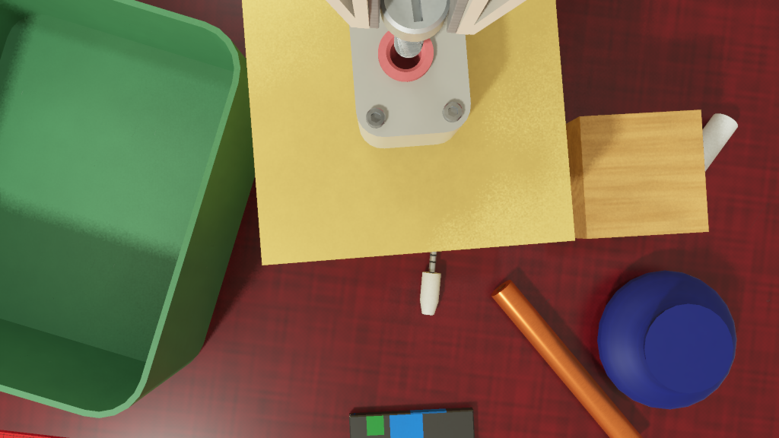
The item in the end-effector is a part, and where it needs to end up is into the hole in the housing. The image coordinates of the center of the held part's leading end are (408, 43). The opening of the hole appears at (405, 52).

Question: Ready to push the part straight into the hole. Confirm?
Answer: Yes. It's lined up and straight, so guide it straight in.
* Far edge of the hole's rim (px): (408, 36)
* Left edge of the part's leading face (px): (394, 41)
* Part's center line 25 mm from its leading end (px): (413, 9)
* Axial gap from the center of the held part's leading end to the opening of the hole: 7.1 mm
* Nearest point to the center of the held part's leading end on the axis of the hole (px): (407, 44)
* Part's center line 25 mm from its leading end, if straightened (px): (414, 9)
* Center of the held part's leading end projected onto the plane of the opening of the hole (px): (407, 51)
